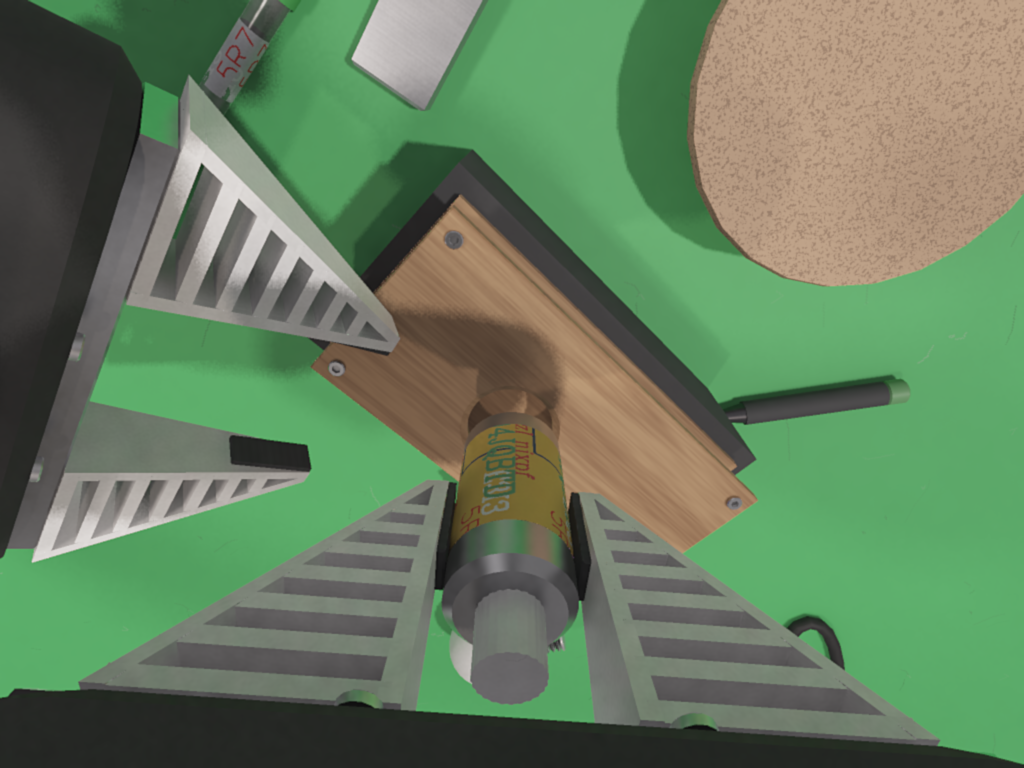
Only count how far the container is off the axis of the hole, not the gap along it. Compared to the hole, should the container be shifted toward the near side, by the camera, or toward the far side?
Toward the far side, 6.9 mm.
